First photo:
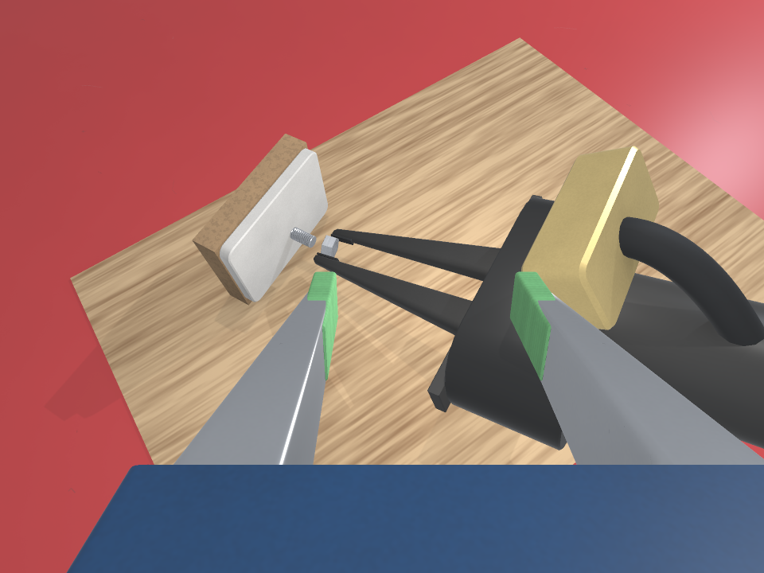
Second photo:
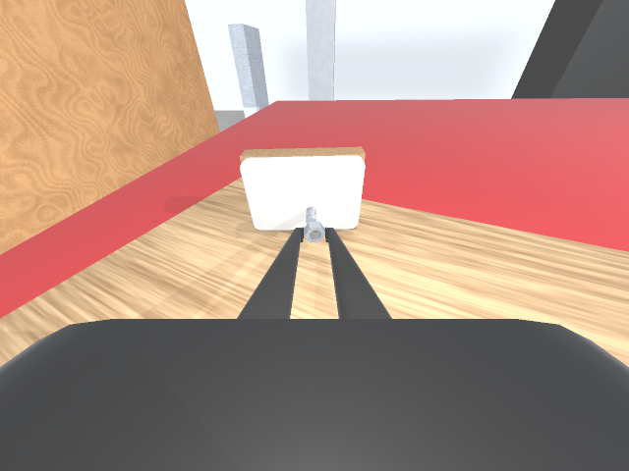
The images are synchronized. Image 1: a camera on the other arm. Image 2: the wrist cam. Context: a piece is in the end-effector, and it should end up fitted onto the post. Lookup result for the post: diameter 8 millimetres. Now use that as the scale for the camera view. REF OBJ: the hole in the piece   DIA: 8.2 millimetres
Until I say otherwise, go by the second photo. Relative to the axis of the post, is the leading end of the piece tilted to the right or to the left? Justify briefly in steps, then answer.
Leading end at [313, 228]
10 mm back along its center line: [316, 238]
If it were straight, that would be at [313, 237]
The difference has a component of 3.1 px to the right
At about 1.52 px/mm, that's 3.1 / 1.52 = 2.0 mm
Its back end leans asin(2.0 / 10) = 12° that way, so its leading end points to the left
So: Left
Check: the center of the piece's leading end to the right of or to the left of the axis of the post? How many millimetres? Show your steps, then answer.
Leading end at [313, 228], post at [310, 221]
Gap along the axis ≈ 7.3 mm
Pushed straight on, it lands at [313, 222]
Its miss has a component of 2.7 px to the right
Scale that way ≈ 1.4 px/mm
Offset = 2.7 / 1.4 = 1.9 mm
So: Right, 1.9 mm
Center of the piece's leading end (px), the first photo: [324, 245]
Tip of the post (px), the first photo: [313, 242]
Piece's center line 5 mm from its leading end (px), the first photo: [332, 247]
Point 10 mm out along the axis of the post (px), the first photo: [326, 248]
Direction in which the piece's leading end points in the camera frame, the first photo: [-0.95, -0.29, 0.14]
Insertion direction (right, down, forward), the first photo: [-0.87, -0.43, 0.26]
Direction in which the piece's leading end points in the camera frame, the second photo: [-0.19, -0.64, 0.74]
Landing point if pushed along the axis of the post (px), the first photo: [314, 240]
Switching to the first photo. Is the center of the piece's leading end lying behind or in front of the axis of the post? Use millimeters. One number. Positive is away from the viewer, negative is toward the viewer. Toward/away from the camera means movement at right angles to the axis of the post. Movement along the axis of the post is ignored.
1.5
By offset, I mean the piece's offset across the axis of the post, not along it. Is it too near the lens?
No
